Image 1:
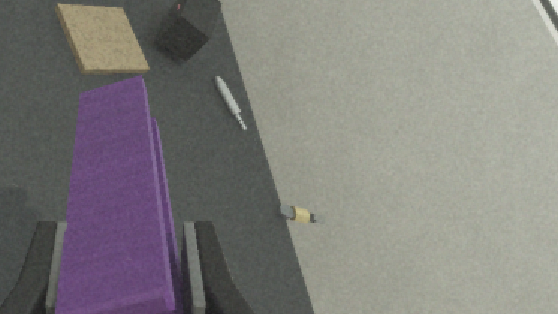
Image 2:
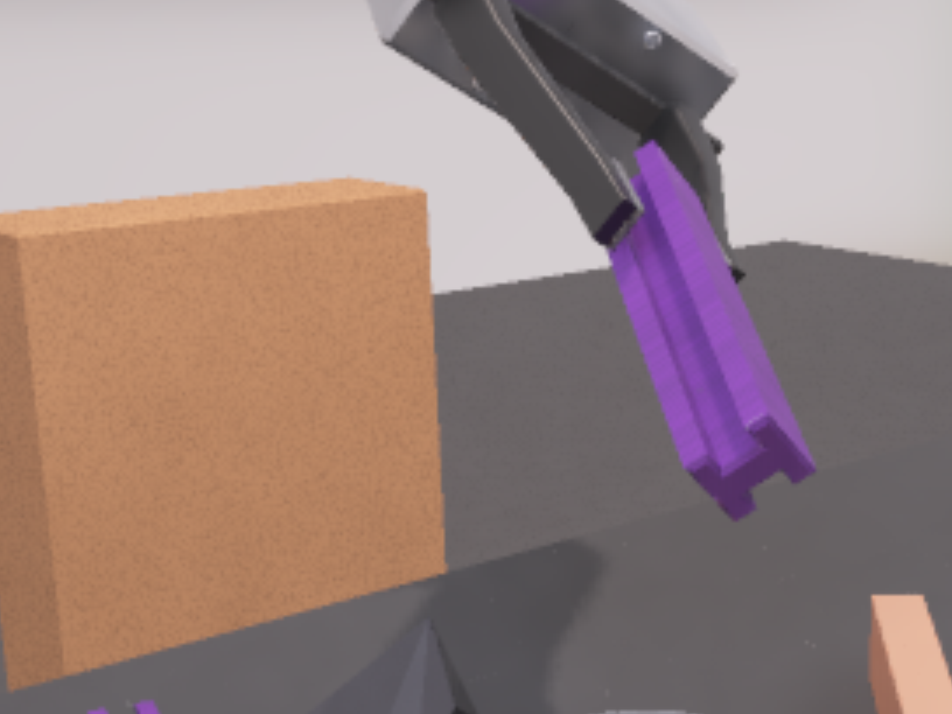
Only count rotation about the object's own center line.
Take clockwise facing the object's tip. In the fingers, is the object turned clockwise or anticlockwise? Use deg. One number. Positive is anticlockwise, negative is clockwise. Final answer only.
-17
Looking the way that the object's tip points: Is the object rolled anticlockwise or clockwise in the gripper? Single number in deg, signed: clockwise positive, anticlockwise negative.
-17
